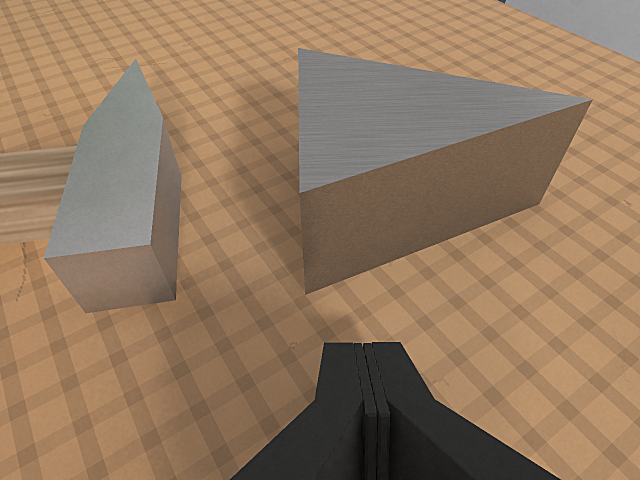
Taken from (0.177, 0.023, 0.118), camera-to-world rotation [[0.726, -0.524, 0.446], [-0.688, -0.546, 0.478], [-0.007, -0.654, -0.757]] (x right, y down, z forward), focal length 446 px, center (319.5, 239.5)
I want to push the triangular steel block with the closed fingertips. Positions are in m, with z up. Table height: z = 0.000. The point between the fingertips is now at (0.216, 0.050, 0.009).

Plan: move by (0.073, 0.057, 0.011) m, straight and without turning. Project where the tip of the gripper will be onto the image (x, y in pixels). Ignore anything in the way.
(384, 128)

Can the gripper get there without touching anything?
No.

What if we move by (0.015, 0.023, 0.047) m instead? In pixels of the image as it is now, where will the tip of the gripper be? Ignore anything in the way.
(343, 166)

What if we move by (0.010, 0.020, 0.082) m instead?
(342, 6)
